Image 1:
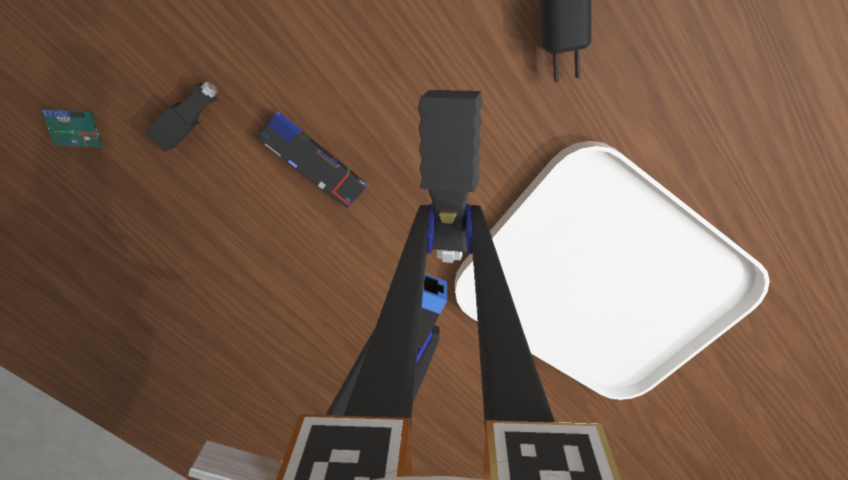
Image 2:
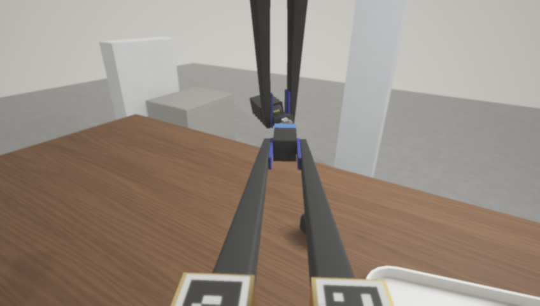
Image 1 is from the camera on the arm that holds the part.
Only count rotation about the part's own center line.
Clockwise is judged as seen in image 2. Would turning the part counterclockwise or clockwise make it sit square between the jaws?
Clockwise
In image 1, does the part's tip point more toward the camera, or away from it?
Away
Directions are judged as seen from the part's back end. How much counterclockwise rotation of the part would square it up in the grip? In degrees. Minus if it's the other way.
10
